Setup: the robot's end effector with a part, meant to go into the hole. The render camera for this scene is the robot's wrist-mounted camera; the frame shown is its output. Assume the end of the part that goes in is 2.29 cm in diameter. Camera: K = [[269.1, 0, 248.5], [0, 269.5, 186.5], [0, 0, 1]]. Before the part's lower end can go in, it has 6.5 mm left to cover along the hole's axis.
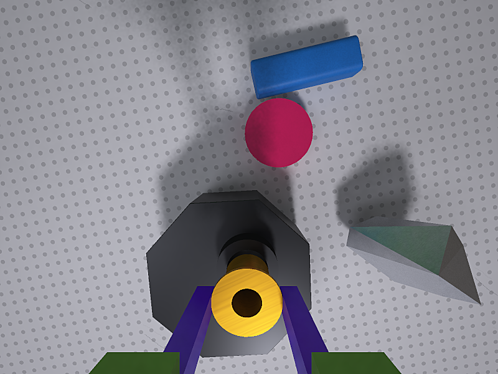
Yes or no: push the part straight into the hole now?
Yes. It's lined up and straight, so push it straight in.
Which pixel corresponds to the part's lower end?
(247, 274)
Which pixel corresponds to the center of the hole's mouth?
(247, 269)
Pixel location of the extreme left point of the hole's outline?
(226, 269)
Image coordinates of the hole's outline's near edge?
(247, 249)
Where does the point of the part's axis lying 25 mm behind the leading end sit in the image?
(247, 299)
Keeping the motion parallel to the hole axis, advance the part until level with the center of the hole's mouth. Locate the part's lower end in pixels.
(247, 269)
